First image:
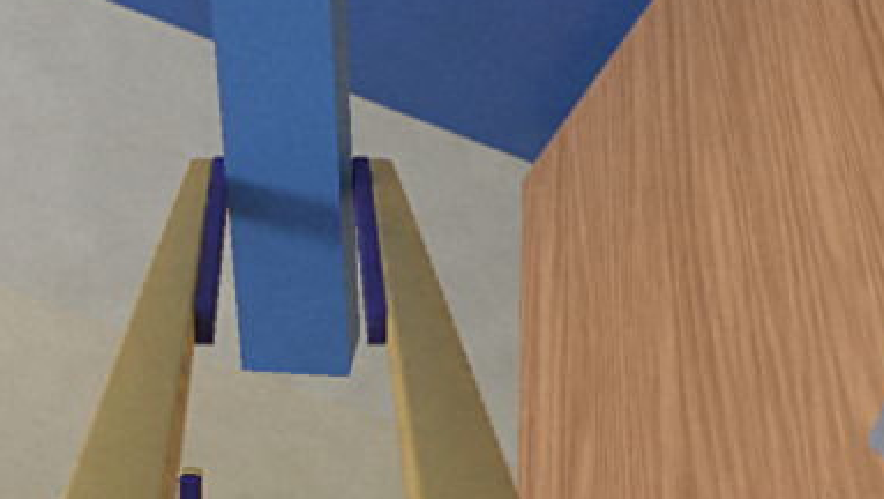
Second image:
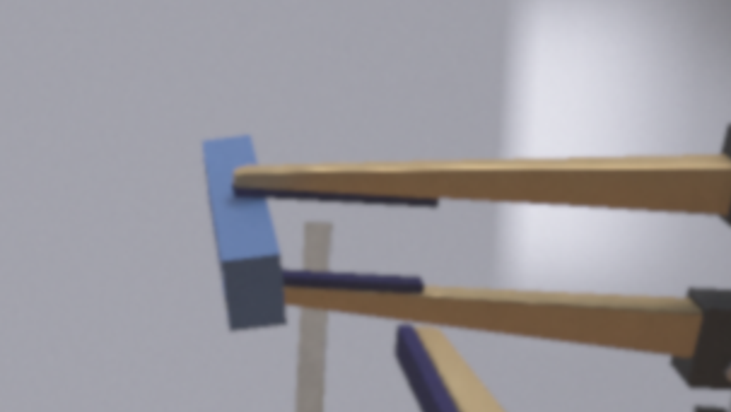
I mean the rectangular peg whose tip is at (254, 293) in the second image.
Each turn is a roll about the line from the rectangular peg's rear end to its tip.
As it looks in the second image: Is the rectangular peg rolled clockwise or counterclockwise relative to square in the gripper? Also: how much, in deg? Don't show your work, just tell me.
Counterclockwise, 11.2 degrees
